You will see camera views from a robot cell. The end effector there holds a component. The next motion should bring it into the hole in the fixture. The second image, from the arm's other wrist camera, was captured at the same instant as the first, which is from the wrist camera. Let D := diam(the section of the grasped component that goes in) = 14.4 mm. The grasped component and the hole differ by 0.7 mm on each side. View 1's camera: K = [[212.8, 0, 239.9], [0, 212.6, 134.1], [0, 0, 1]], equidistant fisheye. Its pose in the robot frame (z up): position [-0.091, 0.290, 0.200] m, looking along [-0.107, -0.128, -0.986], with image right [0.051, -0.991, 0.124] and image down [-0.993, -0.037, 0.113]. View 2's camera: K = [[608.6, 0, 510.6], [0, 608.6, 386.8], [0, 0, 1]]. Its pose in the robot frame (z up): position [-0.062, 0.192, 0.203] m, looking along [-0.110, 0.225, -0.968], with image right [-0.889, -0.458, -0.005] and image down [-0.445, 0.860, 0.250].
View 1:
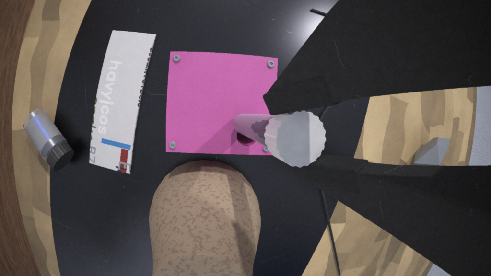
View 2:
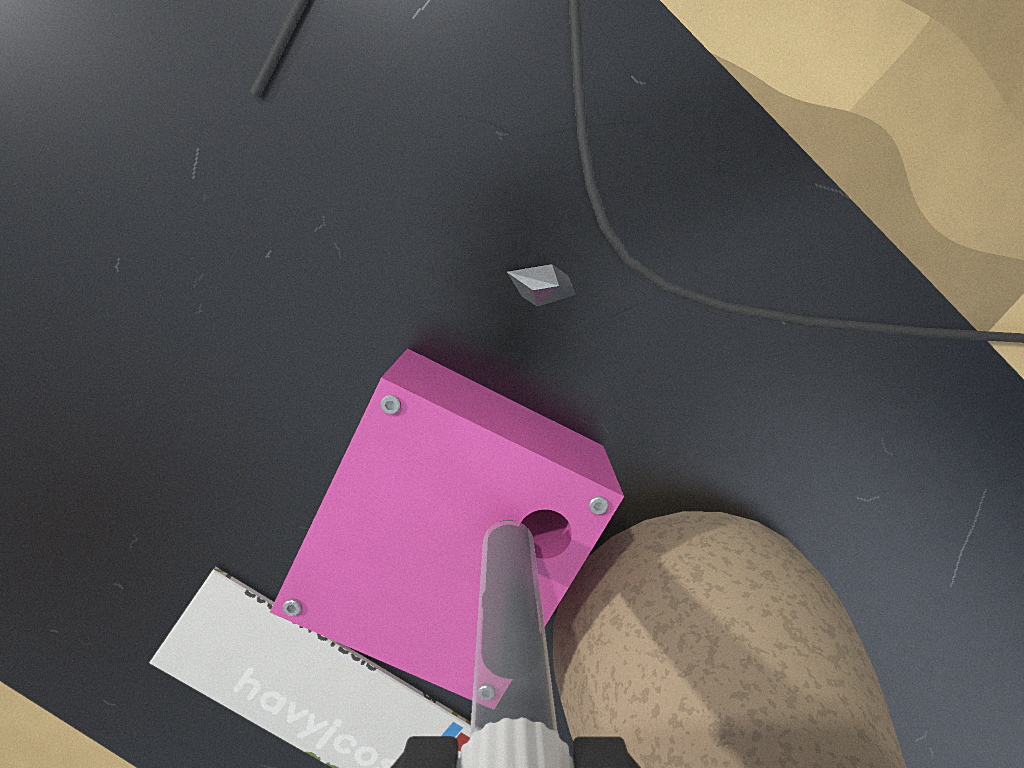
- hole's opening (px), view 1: (247, 135)
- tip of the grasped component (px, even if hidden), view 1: (242, 123)
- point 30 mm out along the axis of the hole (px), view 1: (254, 141)
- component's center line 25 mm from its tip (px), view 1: (251, 125)
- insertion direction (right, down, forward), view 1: [-0.12, -0.11, 0.99]
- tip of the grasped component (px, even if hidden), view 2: (508, 542)
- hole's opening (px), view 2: (544, 534)
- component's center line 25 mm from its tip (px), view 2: (509, 587)
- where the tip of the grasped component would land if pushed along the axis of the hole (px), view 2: (508, 533)
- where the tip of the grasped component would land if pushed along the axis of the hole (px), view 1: (241, 122)
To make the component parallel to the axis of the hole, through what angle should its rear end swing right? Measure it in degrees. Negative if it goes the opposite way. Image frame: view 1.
-4.0
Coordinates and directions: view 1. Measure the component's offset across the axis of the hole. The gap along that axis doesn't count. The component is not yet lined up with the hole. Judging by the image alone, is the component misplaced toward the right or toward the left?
Toward the left
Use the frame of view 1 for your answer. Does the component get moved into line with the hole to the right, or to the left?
right
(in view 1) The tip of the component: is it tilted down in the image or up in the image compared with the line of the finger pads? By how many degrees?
1.3 degrees up
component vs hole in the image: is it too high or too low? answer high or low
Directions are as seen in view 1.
high
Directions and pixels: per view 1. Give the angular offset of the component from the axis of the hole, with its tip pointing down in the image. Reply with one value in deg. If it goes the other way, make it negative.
+0.4
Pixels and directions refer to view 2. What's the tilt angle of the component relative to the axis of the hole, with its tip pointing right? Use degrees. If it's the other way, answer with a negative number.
-1.5
